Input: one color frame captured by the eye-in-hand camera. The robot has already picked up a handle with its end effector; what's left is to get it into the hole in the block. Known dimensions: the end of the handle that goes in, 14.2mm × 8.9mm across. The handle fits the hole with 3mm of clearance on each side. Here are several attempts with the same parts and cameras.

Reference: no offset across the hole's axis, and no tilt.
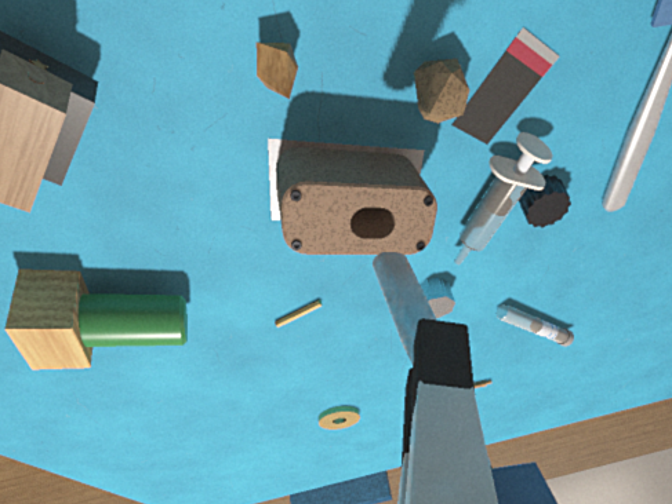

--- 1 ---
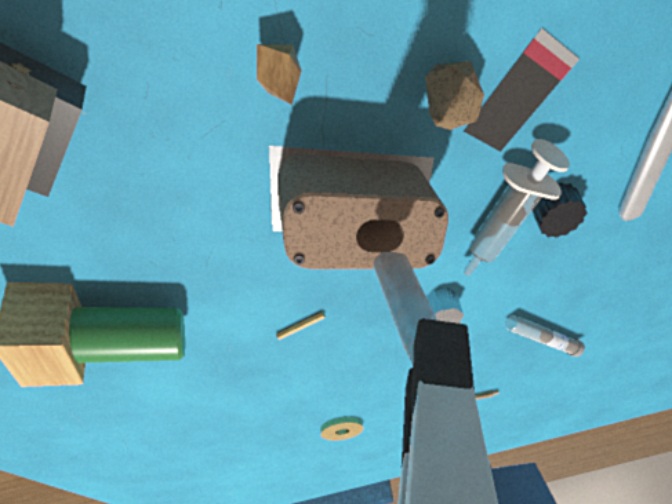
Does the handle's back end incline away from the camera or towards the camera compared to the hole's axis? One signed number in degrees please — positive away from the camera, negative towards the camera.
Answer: 0.0
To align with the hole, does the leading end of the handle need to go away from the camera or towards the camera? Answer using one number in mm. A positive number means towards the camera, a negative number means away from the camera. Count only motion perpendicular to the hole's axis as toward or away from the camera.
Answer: 2.4
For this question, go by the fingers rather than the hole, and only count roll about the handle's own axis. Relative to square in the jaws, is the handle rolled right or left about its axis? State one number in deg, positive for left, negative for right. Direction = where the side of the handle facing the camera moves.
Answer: 0.0
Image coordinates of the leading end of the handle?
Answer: (388, 257)

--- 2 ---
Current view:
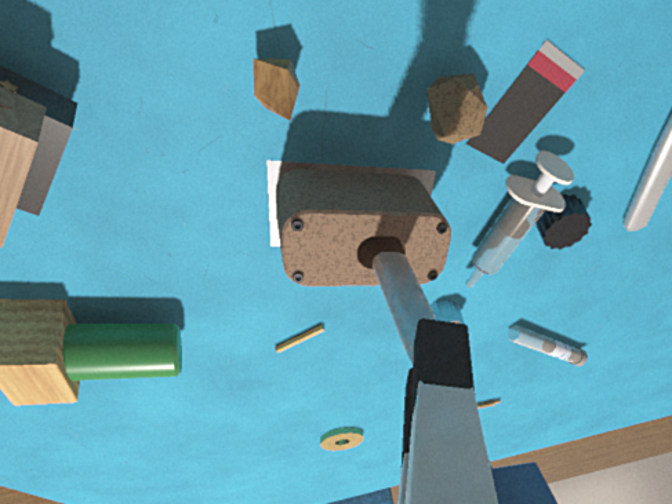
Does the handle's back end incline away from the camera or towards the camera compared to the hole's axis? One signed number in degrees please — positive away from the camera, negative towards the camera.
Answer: 0.2
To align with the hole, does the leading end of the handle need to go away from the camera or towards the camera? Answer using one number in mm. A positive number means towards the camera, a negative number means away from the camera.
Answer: 0.7
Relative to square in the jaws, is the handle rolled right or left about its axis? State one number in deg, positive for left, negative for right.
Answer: 0.1
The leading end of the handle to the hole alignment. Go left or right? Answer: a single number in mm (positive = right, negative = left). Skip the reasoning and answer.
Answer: -1.6
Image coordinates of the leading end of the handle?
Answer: (387, 257)

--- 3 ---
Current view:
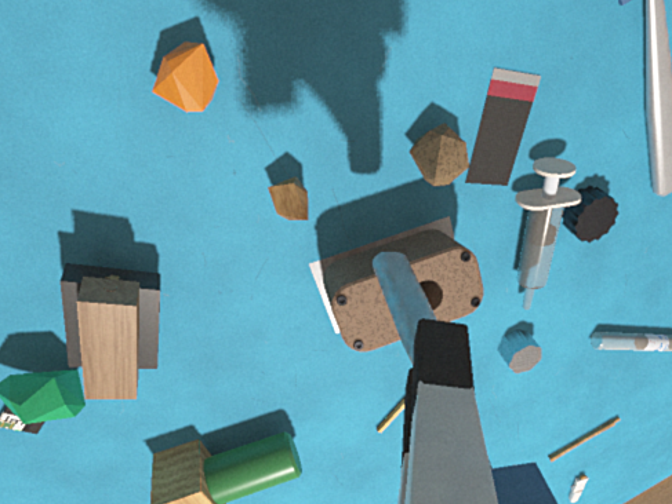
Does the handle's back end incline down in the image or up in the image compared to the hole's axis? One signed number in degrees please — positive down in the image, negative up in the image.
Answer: 16.4
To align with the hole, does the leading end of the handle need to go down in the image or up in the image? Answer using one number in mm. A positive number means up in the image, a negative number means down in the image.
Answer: -20.9
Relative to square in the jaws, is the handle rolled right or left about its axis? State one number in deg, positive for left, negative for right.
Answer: 0.0
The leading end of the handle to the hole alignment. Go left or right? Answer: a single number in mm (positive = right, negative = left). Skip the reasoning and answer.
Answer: 15.7
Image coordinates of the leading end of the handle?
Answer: (387, 257)

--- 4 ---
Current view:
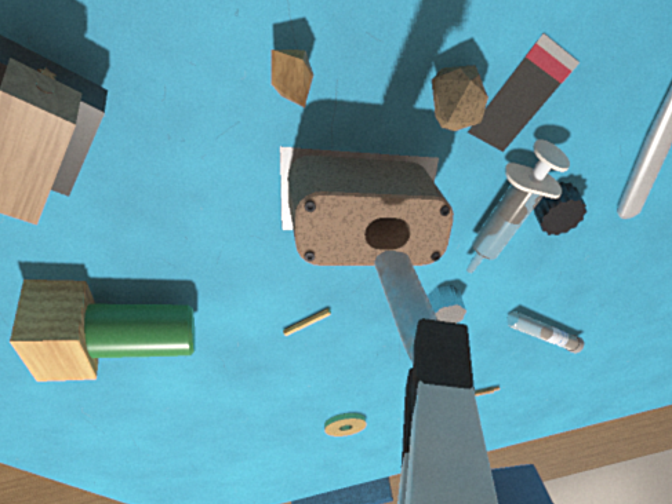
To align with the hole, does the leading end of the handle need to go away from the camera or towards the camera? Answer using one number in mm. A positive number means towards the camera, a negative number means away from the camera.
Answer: -1.9
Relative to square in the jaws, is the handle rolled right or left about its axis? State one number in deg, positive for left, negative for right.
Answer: 0.0
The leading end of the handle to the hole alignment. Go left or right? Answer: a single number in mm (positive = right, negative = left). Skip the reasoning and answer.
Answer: 3.0
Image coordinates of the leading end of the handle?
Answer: (390, 256)

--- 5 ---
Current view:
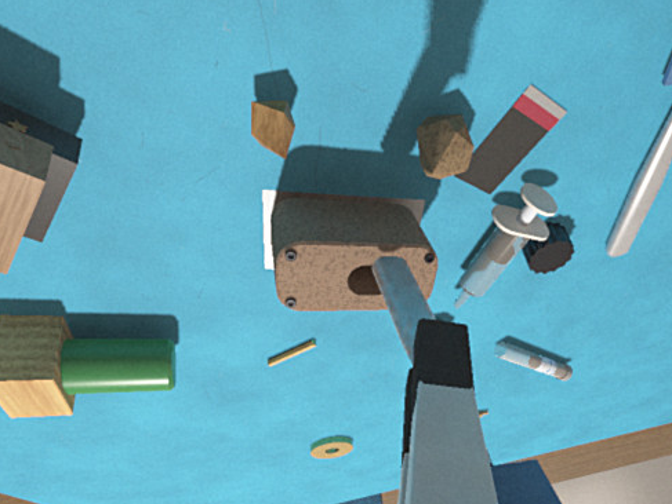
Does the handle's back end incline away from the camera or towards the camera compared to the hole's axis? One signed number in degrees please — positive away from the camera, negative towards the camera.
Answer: -1.6
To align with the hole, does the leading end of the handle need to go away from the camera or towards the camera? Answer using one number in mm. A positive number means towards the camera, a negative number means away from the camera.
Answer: -9.1
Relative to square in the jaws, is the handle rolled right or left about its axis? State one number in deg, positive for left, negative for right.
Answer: 0.0
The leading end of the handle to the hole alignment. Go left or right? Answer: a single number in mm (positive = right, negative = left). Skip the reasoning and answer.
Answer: -9.1
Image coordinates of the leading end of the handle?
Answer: (387, 261)

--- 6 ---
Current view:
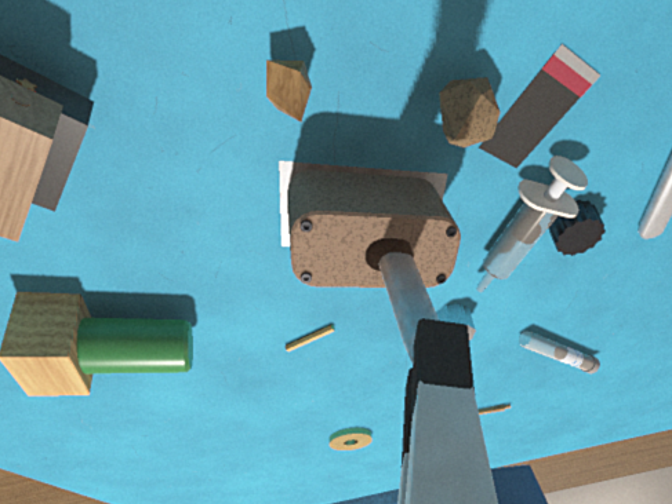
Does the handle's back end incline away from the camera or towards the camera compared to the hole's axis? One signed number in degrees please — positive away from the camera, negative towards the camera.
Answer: -0.5
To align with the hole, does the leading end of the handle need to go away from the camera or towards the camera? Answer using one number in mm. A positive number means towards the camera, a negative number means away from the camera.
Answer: 1.0
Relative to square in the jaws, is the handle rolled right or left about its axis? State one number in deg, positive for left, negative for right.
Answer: 0.0
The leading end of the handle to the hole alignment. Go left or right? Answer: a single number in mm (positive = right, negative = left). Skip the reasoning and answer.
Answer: -1.4
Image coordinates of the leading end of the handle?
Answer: (395, 258)

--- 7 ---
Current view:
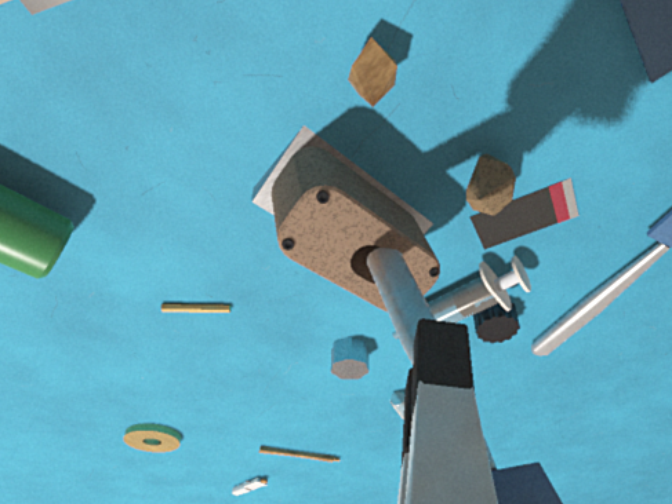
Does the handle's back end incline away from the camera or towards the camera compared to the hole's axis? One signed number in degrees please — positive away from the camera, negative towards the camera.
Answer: 2.3
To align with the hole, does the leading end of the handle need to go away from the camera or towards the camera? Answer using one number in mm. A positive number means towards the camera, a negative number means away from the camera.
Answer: -3.9
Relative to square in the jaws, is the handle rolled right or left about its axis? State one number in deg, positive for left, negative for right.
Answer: 0.0
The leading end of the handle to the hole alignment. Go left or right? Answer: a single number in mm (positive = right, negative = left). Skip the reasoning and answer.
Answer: -4.6
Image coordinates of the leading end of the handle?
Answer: (382, 254)
